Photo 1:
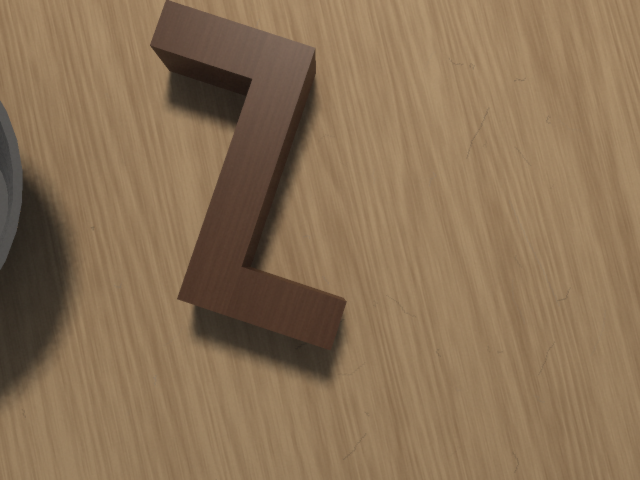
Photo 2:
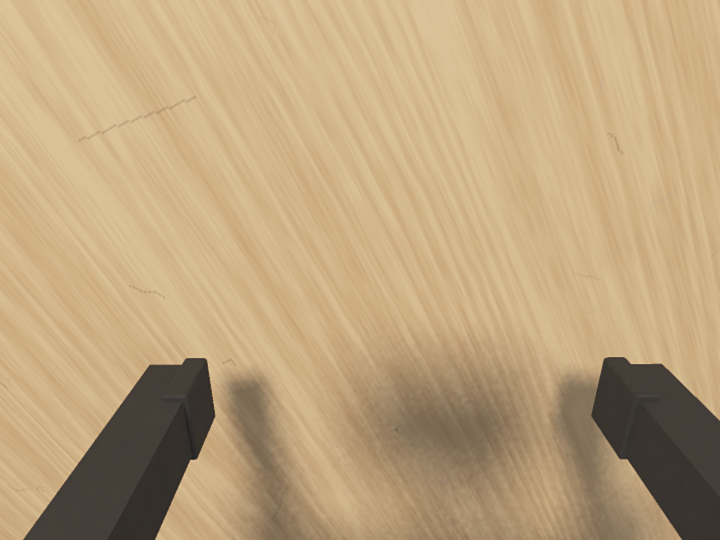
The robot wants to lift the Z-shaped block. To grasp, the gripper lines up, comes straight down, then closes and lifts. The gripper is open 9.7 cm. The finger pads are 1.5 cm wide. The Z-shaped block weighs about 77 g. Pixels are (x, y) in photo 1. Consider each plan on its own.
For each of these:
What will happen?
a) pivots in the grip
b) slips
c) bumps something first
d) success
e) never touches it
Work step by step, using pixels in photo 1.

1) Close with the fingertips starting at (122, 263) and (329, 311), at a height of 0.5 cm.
Way in: a finger hits the Z-shaped block at (335, 298).
Answer: c

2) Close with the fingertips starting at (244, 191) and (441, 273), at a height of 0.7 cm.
Way in: a finger hits the Z-shaped block at (218, 197).
Answer: c

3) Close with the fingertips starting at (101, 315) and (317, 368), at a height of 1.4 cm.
Way in: clear.
Between the pads: nothing. They close 0.4 cm to the side of it.
Answer: e
